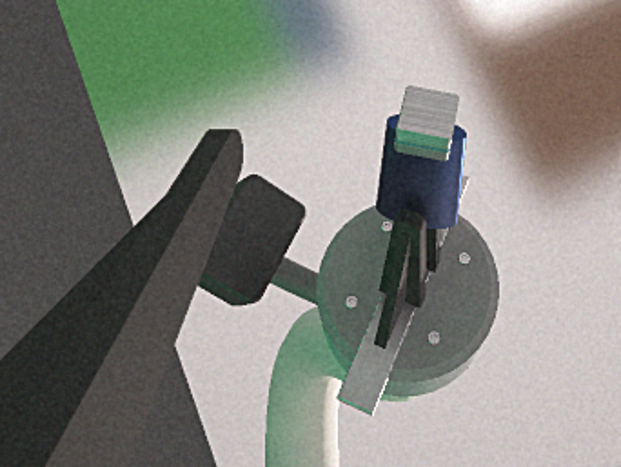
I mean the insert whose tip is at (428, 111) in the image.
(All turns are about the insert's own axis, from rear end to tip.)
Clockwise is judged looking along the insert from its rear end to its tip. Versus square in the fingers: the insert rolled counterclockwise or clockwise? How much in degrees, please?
clockwise, 11°
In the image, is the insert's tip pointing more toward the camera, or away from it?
toward
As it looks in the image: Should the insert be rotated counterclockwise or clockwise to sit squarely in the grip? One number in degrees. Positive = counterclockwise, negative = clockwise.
-11
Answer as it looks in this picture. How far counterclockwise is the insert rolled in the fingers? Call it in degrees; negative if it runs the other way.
11
